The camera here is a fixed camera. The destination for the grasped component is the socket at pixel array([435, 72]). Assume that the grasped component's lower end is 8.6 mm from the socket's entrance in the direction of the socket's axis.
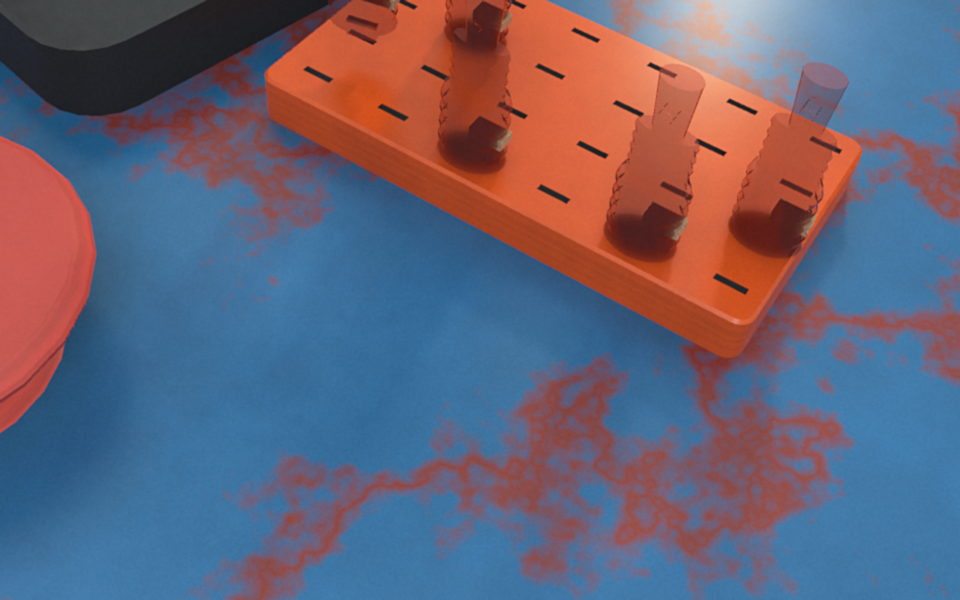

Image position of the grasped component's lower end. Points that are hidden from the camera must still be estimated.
(361, 36)

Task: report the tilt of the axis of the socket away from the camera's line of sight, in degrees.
49.7 degrees

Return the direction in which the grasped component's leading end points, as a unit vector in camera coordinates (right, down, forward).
[-0.10, 0.61, 0.79]

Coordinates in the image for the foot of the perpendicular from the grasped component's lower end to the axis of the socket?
(436, 53)

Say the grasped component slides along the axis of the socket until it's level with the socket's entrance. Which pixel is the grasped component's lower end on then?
(362, 56)

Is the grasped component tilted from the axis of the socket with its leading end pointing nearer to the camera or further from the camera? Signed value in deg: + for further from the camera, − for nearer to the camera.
1.4

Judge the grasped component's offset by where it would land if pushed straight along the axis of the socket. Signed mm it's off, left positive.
25.4 mm

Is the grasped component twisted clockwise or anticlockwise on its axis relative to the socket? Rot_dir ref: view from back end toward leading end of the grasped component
Anticlockwise

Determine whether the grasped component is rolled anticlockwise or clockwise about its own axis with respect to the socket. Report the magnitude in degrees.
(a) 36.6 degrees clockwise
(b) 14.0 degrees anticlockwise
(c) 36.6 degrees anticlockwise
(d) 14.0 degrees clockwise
b

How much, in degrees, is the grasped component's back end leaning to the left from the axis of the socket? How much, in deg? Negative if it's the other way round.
-1.5

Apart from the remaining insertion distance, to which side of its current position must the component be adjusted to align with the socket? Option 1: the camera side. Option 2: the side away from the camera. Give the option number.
1

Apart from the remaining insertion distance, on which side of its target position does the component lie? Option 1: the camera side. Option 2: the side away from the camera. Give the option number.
2
